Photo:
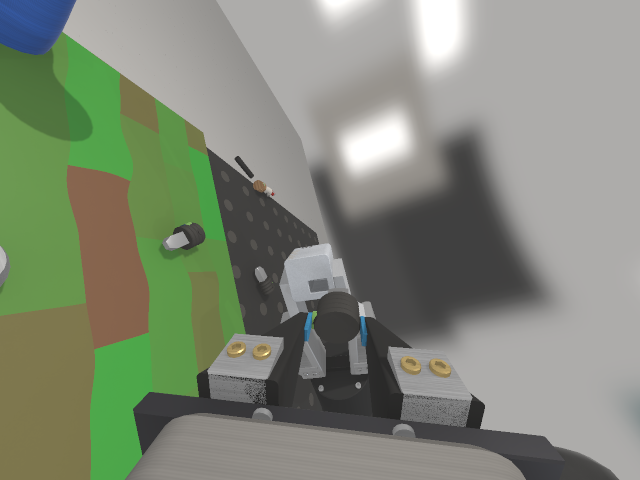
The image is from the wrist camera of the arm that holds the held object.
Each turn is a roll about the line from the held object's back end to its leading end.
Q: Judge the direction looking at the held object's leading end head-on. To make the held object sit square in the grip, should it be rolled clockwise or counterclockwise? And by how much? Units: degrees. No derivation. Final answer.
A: 6 degrees counterclockwise
